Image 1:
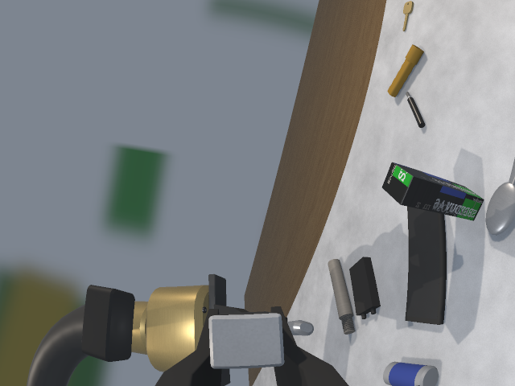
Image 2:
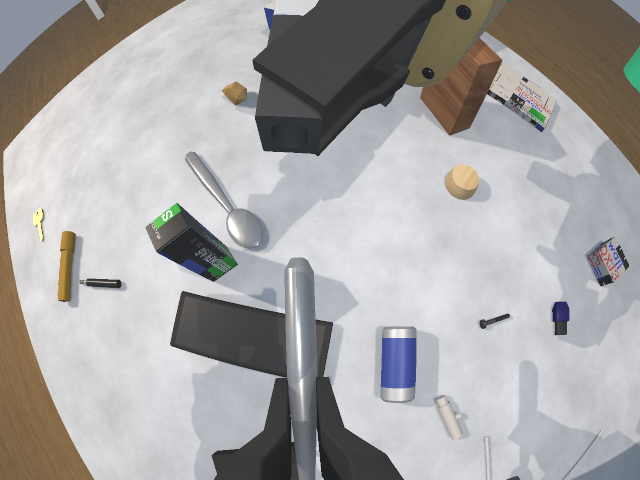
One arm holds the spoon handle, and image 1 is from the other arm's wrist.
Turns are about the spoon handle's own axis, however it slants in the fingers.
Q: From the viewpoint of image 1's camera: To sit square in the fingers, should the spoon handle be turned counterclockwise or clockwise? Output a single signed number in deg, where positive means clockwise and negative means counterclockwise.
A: -22

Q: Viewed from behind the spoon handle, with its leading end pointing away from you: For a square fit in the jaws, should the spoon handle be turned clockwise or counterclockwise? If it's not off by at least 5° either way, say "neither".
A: Clockwise

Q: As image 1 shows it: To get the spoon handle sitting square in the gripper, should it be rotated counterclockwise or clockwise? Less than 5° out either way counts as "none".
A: Counterclockwise
